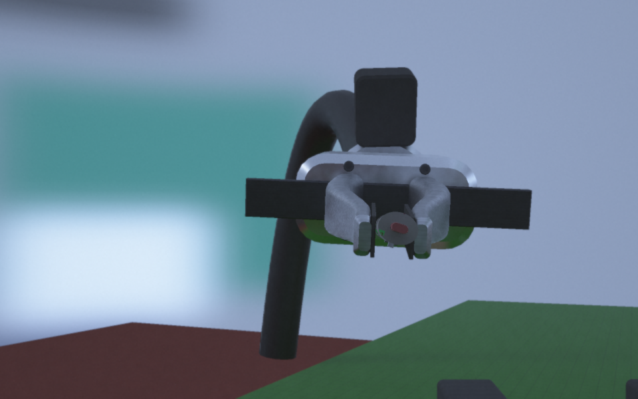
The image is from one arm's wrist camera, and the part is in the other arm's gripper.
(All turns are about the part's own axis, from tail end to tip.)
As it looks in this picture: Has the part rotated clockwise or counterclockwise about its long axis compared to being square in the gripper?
clockwise

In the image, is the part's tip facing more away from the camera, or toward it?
toward

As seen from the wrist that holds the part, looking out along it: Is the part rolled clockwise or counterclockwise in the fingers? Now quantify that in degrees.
16° counterclockwise
